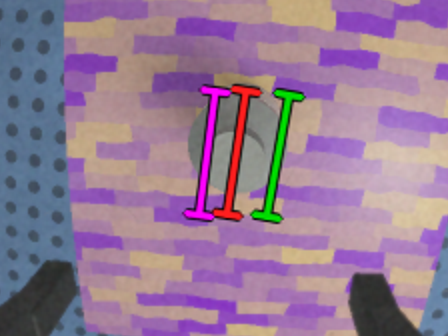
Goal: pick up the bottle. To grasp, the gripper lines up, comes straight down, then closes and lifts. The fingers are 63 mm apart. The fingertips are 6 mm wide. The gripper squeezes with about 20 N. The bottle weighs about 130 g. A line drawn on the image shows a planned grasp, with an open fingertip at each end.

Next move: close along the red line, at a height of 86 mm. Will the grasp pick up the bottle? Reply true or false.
true
